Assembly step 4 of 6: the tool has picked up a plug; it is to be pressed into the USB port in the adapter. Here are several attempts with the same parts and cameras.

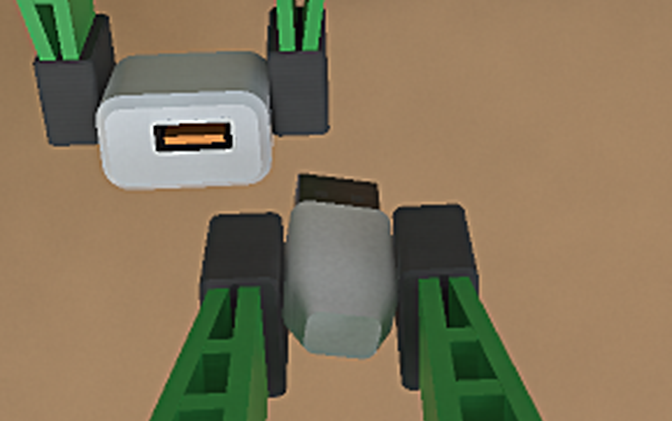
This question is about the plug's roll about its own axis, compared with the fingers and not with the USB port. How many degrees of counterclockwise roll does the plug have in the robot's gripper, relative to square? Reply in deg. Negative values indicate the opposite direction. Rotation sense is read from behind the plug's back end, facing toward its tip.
-12
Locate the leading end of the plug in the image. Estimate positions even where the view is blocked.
(336, 189)
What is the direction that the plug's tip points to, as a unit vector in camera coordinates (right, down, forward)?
[-0.06, -0.44, 0.90]
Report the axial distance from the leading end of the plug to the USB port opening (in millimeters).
18.3 mm

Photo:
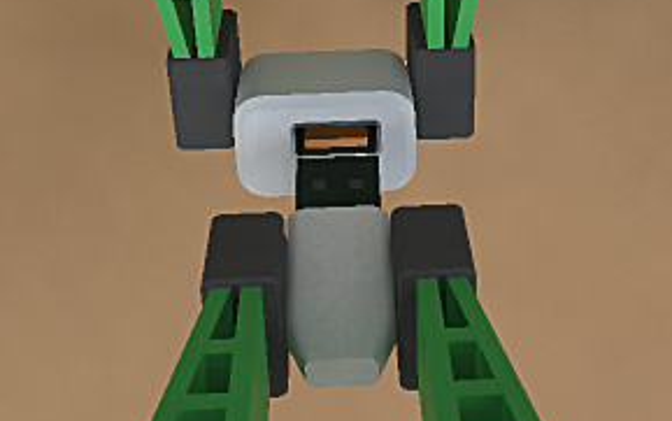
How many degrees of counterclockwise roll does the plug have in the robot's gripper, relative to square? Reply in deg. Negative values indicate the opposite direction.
0
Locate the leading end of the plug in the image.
(337, 165)
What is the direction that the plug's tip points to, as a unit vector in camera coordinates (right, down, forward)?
[-0.05, -0.69, 0.72]
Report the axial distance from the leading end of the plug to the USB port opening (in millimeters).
8.1 mm

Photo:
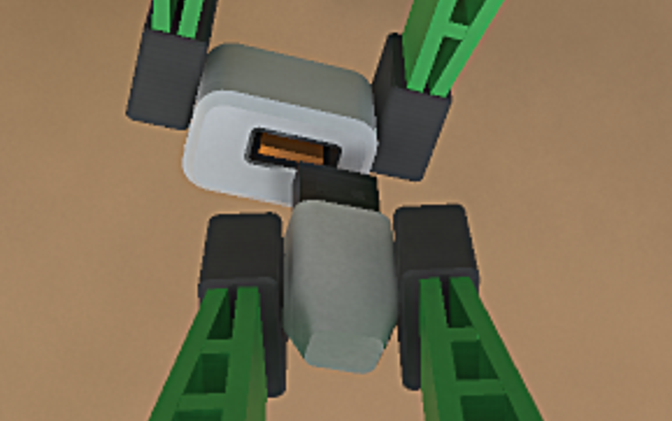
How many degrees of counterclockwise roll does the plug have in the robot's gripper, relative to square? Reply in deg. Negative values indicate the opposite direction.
-18
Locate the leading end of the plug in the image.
(334, 179)
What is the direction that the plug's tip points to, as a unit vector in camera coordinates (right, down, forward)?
[-0.07, -0.55, 0.83]
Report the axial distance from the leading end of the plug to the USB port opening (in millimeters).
3.0 mm

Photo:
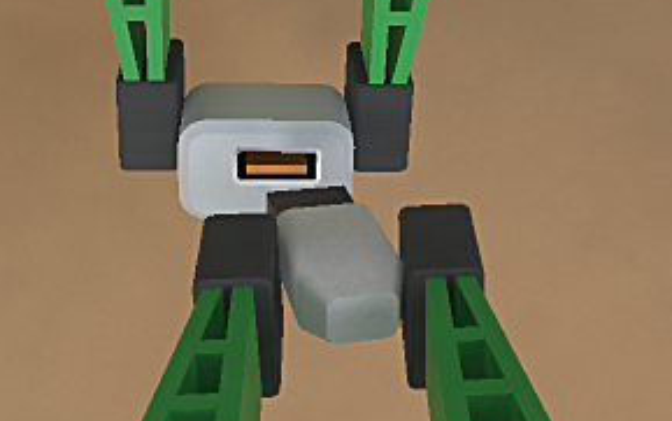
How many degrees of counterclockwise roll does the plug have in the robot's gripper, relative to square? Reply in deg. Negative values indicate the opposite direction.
-3
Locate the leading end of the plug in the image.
(306, 201)
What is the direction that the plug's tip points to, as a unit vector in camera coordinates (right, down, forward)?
[-0.26, -0.33, 0.91]
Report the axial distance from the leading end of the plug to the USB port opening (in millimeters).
12.1 mm

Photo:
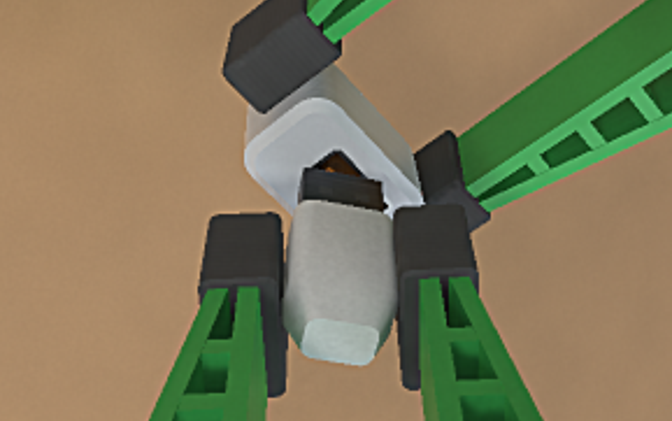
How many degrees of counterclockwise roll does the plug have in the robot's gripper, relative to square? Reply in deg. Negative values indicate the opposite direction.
-15
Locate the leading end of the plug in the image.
(340, 185)
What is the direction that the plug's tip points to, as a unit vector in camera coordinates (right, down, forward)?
[-0.04, -0.48, 0.87]
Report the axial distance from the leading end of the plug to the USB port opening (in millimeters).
2.7 mm
